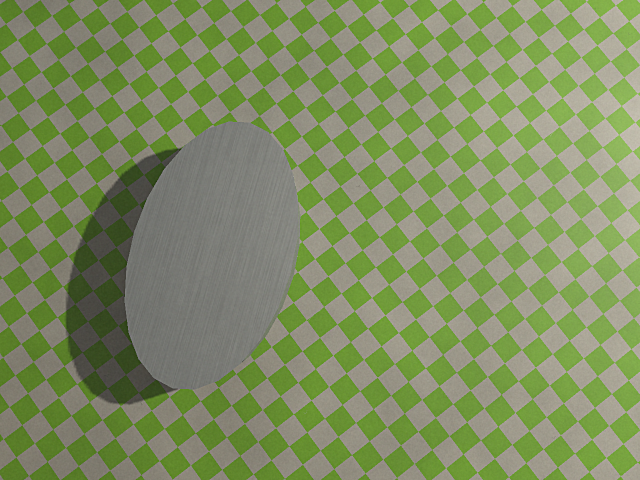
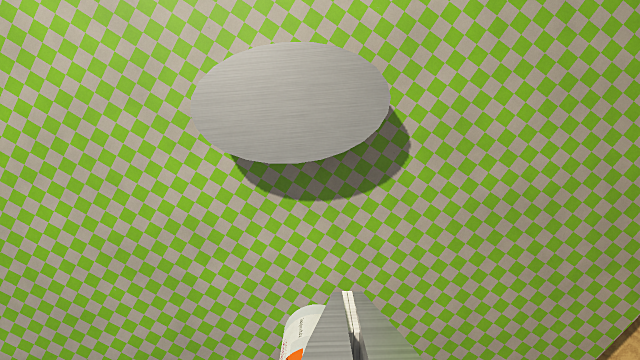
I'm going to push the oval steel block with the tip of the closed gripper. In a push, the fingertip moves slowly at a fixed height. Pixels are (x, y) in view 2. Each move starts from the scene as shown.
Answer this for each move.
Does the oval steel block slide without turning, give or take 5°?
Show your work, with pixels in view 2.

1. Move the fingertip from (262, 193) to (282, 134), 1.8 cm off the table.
Center of mass: (292, 105)
The line of the push goes through the center of mass.
That leaves almost no lever to turn it.
Answer: Yes.

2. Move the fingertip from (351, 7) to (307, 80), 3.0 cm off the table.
Center of mass: (292, 105)
The line of the push goes through the center of mass.
That leaves almost no lever to turn it.
Answer: Yes.

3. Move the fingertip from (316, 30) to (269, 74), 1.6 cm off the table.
Center of mass: (292, 105)
Looking along the push, its line passes 3.0 cm right of the center of mass.
Pushing on the right turns it counterclockwise.
Answer: No.

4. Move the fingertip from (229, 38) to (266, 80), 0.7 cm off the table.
Center of mass: (292, 105)
Looking along the push, its line passes 0.2 cm right of the center of mass.
That leaves almost no lever to turn it.
Answer: Yes.

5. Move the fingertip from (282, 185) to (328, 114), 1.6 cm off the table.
Center of mass: (292, 105)
Looking along the push, its line passes 2.8 cm right of the center of mass.
Pushing on the right turns it counterclockwise.
Answer: No.
